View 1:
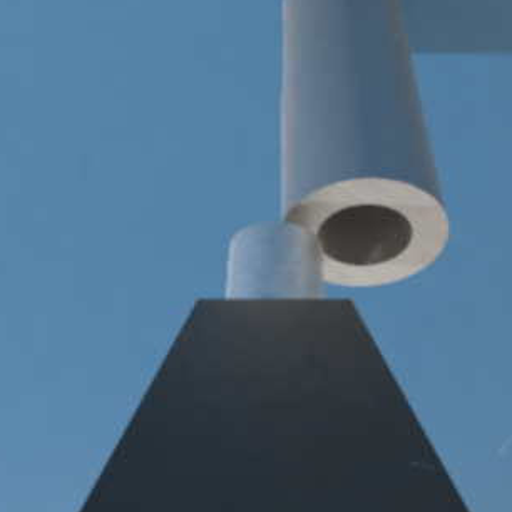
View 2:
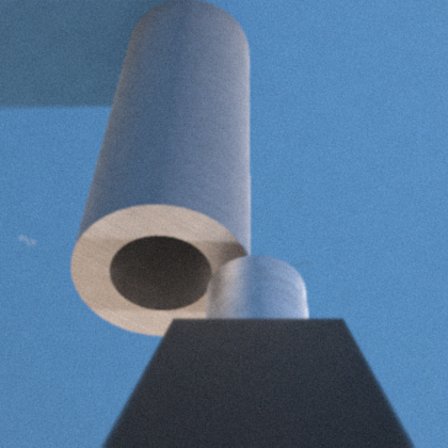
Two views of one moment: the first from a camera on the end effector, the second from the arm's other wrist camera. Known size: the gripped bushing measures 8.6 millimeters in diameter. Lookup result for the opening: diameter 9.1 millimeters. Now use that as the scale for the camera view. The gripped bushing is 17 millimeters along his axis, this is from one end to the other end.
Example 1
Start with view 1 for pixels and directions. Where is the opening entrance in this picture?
(364, 236)

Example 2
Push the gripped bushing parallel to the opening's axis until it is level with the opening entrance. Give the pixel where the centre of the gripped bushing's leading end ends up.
(276, 232)

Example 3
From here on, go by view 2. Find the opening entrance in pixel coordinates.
(161, 274)

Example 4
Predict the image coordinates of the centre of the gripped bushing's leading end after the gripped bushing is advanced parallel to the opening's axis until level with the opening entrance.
(255, 277)

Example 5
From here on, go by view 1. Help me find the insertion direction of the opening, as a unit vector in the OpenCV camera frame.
[0.01, -0.66, 0.75]

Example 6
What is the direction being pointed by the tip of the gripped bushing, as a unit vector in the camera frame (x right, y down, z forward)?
[0.02, -0.72, 0.69]

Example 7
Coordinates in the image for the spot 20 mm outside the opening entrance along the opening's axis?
(386, 445)

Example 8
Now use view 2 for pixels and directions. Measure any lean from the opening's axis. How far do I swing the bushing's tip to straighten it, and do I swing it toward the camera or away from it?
4°, toward the camera

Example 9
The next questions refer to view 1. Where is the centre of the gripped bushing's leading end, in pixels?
(276, 249)

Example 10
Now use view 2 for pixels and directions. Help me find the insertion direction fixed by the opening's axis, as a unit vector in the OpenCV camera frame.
[-0.01, -0.55, 0.83]

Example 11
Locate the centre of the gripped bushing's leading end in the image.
(256, 294)

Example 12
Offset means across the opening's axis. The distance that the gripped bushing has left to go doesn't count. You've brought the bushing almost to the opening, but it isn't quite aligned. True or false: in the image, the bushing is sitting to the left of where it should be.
False

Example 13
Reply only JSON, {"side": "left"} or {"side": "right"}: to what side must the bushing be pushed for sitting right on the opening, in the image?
{"side": "left"}
